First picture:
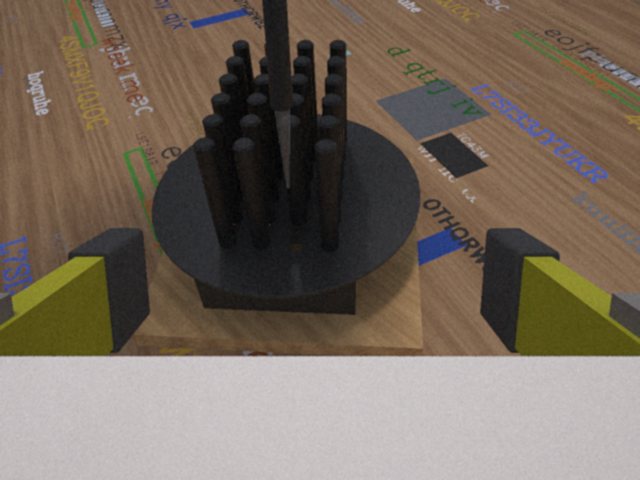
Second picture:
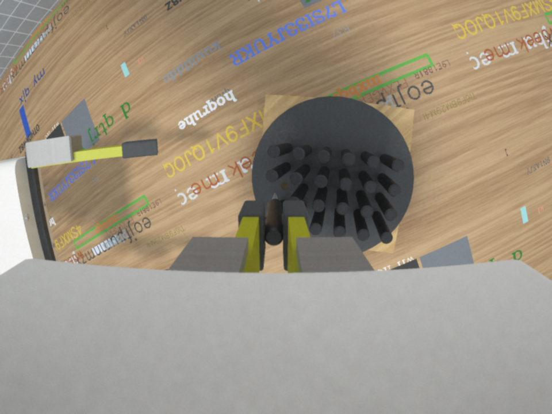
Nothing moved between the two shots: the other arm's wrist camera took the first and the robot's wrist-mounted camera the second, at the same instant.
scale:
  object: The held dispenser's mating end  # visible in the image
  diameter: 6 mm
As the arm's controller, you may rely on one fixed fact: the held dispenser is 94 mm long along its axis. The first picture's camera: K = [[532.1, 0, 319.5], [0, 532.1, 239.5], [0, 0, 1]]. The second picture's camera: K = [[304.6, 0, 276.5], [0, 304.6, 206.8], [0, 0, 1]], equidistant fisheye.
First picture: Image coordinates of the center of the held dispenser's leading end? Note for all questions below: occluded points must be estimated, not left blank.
(288, 187)
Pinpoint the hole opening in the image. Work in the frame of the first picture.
(295, 245)
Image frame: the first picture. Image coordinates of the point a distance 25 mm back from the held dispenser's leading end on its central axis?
(284, 132)
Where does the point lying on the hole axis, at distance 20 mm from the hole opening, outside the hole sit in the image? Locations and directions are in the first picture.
(292, 215)
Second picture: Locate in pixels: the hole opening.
(284, 185)
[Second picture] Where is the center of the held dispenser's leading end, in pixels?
(275, 193)
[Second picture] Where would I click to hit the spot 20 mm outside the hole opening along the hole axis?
(280, 189)
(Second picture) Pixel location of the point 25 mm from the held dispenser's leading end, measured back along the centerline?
(274, 201)
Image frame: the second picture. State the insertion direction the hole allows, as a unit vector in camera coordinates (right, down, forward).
[0.19, -0.23, 0.95]
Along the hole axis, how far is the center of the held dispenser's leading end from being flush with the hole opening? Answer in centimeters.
3.77 cm
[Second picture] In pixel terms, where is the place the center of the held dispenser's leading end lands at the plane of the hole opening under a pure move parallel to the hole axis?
(283, 185)
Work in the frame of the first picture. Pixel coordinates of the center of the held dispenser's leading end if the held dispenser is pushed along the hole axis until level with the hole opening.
(294, 247)
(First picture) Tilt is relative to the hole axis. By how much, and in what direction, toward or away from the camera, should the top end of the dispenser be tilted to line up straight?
11° toward the camera
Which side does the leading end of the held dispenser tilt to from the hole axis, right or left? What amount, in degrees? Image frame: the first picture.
2° left
